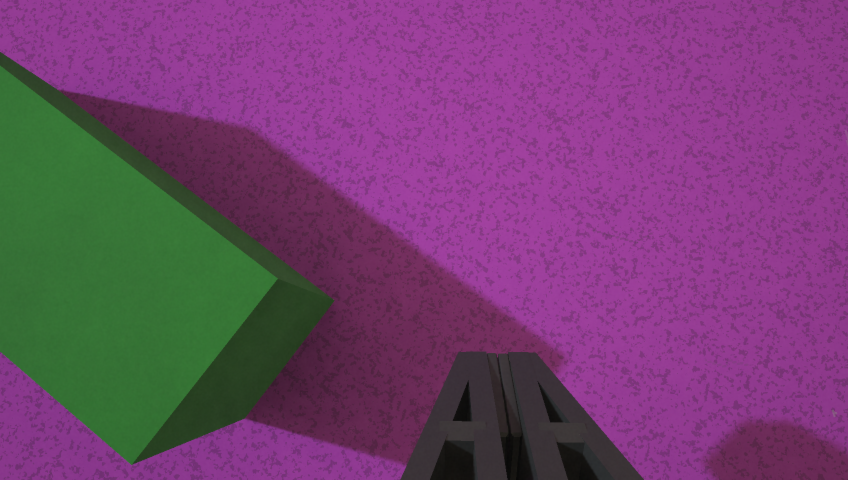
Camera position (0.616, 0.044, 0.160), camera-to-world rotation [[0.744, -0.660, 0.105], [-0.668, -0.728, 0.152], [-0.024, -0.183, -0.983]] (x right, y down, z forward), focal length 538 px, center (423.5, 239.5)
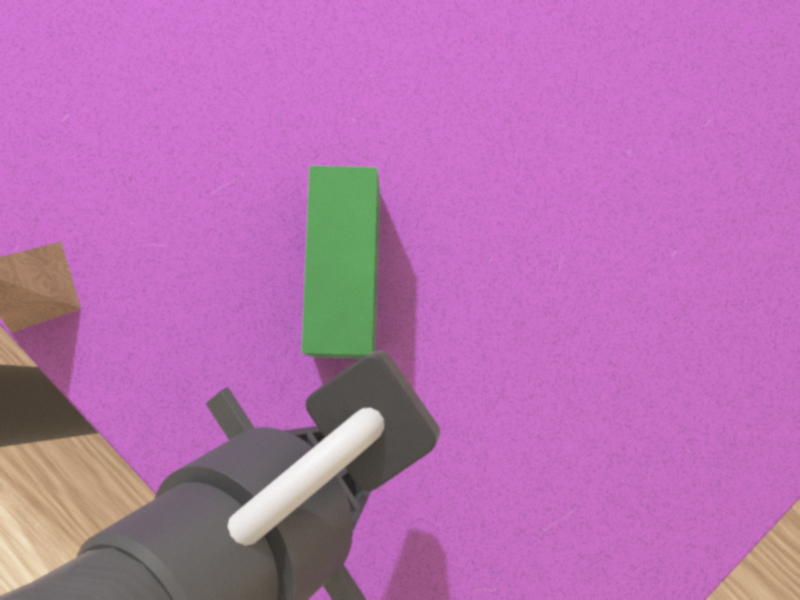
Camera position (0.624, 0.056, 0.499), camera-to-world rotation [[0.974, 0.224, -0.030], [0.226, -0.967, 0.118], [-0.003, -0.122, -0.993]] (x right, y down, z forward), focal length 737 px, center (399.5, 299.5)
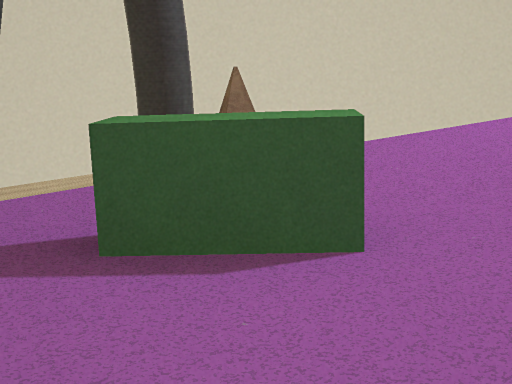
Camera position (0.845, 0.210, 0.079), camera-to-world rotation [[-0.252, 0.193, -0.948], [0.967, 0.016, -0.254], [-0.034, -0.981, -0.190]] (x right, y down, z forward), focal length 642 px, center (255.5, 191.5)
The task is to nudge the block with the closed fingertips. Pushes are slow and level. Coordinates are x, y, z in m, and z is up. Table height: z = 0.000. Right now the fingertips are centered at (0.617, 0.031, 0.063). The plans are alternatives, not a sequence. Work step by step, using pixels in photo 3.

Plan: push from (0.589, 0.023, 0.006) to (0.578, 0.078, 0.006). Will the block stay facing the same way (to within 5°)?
Center of mass: (231, 179)
Path: (14, 233) to (132, 231)
The line of the push goes through the center of mass.
That leaves almost no lever to turn it.
Answer: Yes.

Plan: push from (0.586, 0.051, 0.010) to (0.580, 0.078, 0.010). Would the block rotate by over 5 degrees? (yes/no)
Center of mass: (231, 179)
Path: (71, 225) to (129, 223)
The line of the push goes through the center of mass.
That leaves almost no lever to turn it.
Answer: no
